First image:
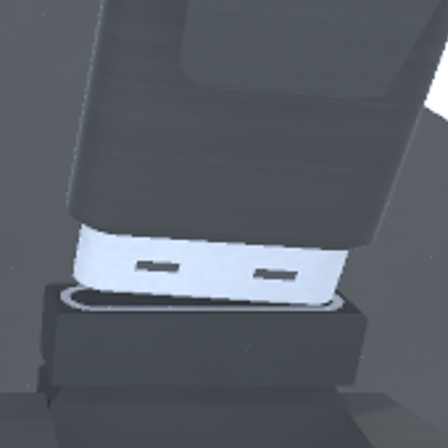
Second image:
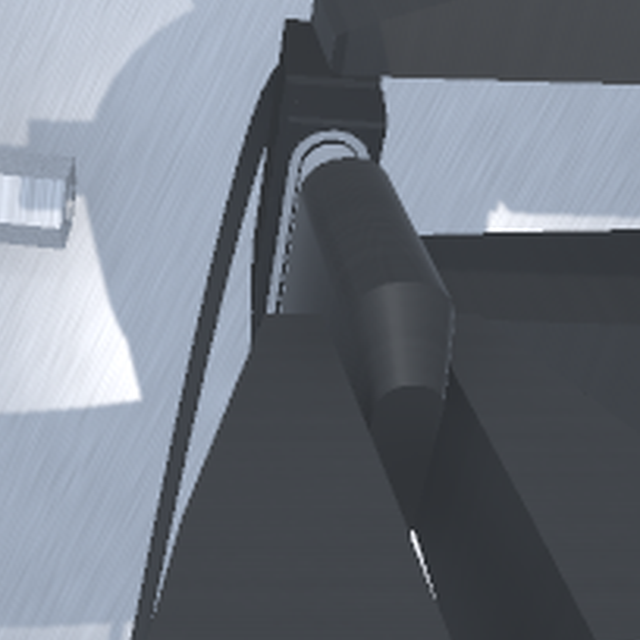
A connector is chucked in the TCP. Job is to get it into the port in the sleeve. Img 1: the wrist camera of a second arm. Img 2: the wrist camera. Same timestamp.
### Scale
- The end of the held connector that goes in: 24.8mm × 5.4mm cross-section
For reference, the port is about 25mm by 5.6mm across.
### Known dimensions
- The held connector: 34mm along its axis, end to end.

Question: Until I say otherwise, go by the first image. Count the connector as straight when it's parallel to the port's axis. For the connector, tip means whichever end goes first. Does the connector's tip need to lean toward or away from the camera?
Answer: It needs to lean toward the camera.

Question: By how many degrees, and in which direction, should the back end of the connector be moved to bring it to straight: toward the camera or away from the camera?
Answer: 7°, away from the camera

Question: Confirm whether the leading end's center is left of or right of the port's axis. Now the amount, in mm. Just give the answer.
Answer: 0.0 mm

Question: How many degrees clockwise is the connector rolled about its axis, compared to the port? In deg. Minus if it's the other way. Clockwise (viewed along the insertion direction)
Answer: 0

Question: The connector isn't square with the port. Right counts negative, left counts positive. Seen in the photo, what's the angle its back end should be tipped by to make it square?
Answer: 6°

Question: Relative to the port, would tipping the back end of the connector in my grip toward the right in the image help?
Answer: No

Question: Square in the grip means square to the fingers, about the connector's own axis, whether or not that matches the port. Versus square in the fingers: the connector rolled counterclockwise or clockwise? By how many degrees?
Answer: 0°
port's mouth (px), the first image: x=200, y=298
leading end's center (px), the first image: x=201, y=286
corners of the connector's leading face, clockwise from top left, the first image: x=71, y=264, x=318, y=281, x=336, y=308, x=78, y=290
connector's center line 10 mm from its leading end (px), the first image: x=229, y=185
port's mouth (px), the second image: x=313, y=251
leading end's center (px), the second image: x=313, y=258
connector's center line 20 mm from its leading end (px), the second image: x=355, y=373
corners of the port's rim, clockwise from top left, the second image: x=303, y=139, x=364, y=143, x=322, y=350, x=269, y=346
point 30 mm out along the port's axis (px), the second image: x=322, y=451
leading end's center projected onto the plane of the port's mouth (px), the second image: x=313, y=251
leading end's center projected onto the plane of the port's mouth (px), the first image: x=200, y=298

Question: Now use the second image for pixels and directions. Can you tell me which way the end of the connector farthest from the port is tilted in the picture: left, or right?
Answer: Right
